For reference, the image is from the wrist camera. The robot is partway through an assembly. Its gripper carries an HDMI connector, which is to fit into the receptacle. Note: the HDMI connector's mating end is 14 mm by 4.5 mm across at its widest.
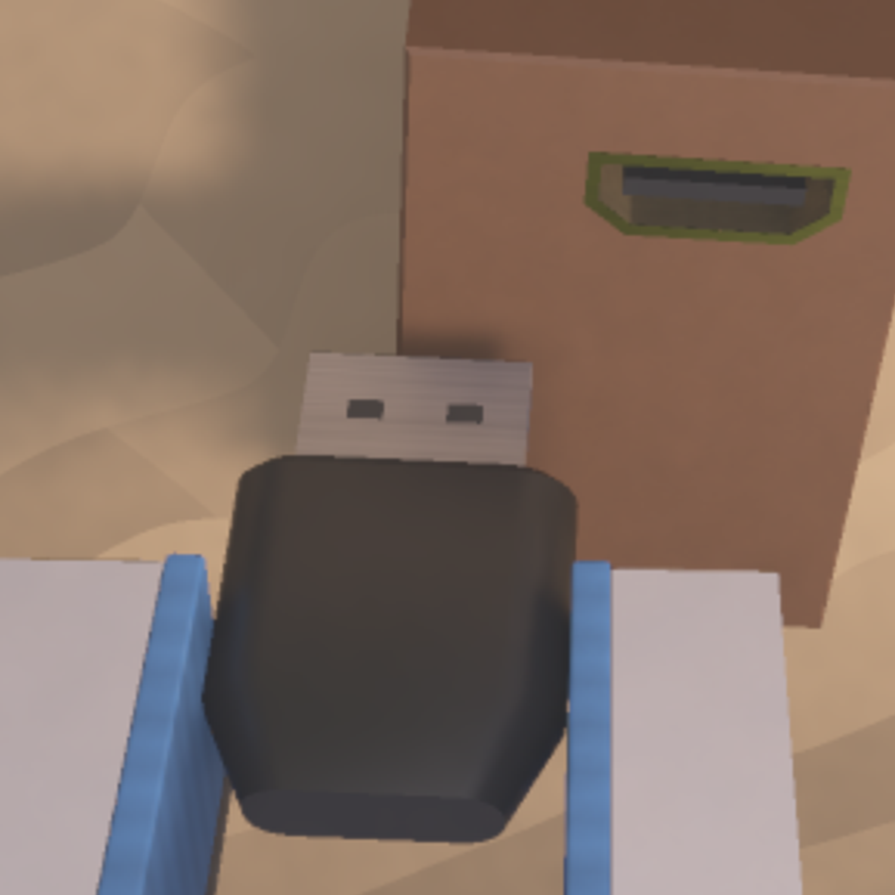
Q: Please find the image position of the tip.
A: [423, 374]
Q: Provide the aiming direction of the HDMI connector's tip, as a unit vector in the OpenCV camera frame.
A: [0.03, -0.78, 0.62]
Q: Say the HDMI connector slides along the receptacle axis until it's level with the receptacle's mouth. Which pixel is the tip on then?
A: [425, 353]
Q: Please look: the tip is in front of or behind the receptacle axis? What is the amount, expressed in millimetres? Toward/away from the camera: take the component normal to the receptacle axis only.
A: 14 mm behind
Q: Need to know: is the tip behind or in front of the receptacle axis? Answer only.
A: Behind
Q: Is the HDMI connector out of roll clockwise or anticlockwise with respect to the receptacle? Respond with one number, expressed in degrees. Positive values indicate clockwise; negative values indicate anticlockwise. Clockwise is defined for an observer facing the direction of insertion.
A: -3
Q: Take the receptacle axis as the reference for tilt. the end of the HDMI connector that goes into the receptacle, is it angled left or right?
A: right
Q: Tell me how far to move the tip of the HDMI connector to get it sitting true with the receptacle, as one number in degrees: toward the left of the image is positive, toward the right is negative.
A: 2°
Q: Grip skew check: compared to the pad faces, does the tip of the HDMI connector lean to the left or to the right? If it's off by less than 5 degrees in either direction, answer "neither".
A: neither
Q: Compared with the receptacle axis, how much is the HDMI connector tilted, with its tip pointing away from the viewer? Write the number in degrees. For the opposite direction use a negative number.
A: -11
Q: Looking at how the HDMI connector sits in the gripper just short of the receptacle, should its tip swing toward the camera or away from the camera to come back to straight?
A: Its tip should swing 11° away from the camera.
